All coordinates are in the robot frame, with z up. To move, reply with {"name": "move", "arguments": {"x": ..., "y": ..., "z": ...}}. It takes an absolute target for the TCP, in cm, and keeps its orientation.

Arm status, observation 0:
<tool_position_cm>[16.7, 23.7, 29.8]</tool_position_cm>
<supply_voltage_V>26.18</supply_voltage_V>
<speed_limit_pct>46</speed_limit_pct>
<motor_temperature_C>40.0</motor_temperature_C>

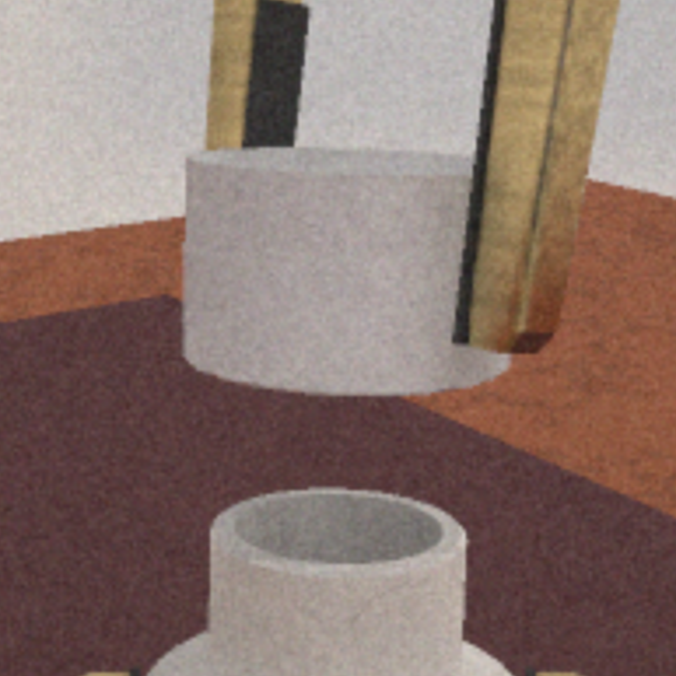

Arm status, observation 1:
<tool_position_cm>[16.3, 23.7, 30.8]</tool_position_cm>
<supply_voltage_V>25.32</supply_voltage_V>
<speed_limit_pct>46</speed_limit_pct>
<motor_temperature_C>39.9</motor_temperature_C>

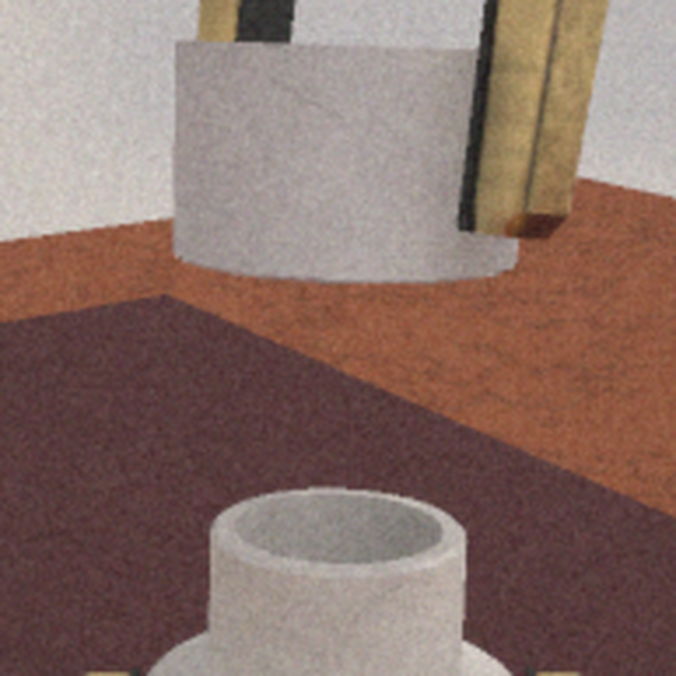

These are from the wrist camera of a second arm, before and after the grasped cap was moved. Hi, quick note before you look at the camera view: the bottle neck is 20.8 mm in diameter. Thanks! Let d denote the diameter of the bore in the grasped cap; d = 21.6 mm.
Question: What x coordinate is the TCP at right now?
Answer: 16.3

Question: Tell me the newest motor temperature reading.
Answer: 39.9 C

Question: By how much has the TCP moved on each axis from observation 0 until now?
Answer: [-0.4, 0.0, 1.0]

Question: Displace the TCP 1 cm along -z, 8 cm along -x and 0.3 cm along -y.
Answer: {"name": "move", "arguments": {"x": 8.3, "y": 23.4, "z": 29.8}}
